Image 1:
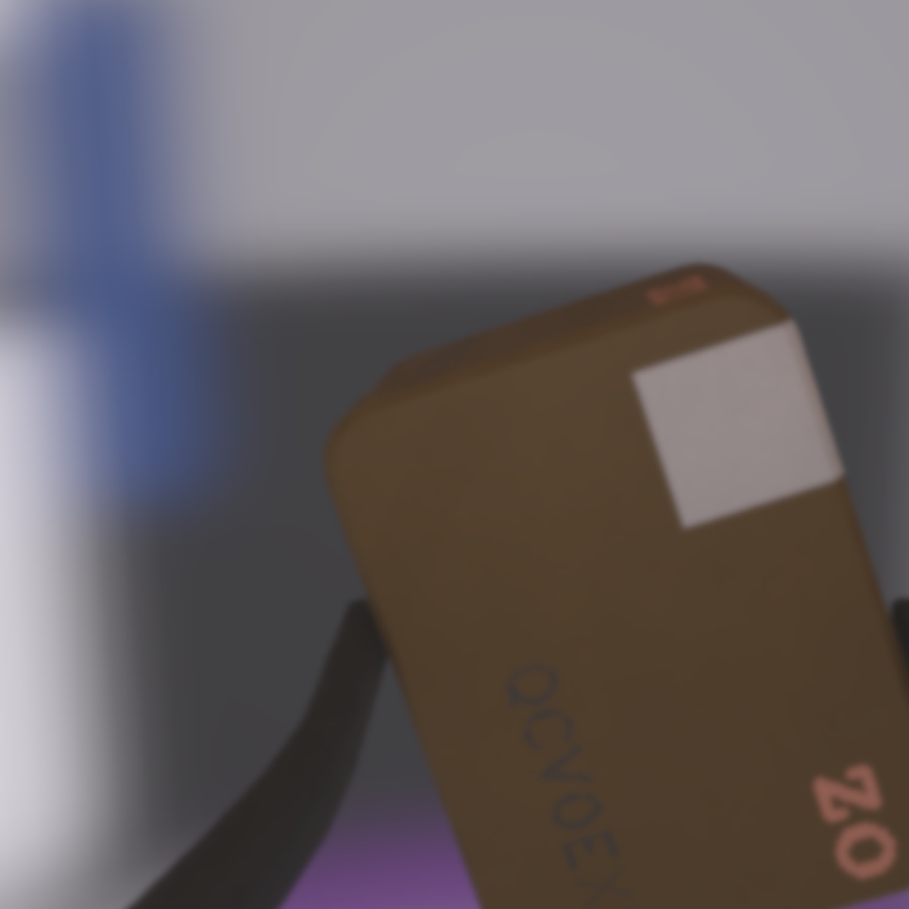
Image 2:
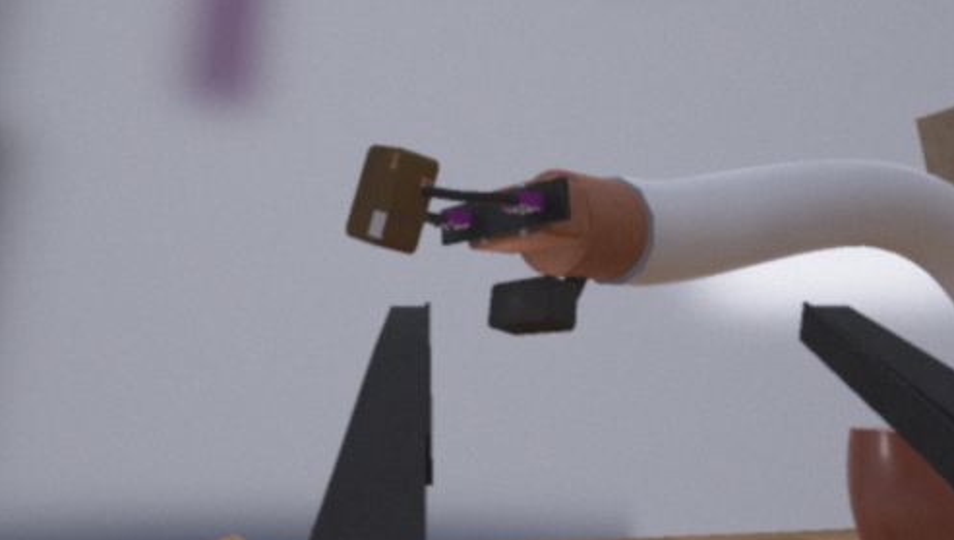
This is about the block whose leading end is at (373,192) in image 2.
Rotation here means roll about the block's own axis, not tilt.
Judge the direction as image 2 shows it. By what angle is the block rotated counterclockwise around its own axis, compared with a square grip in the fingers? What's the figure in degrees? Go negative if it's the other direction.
-18
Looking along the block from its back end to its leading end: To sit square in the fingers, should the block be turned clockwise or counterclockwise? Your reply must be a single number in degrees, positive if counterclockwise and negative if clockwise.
-18
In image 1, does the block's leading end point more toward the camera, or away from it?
away
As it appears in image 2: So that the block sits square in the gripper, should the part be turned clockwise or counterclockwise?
counterclockwise
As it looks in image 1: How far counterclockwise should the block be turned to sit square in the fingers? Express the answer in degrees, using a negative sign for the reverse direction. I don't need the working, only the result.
-18
